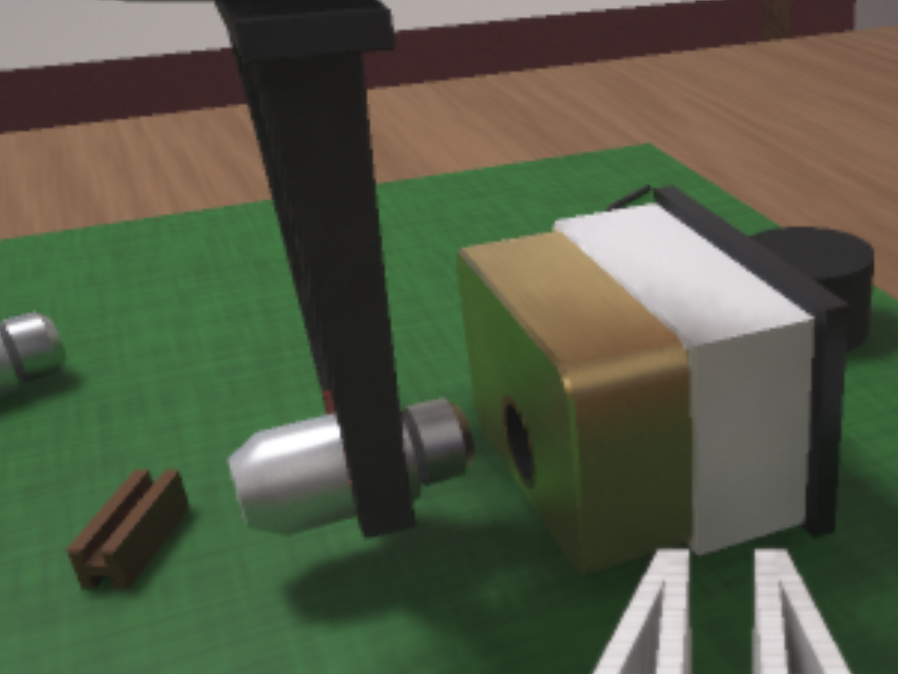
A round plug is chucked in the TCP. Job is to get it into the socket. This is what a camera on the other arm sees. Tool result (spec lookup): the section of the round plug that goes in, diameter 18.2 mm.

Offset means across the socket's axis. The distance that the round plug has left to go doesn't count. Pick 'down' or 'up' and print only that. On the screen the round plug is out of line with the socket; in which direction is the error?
up
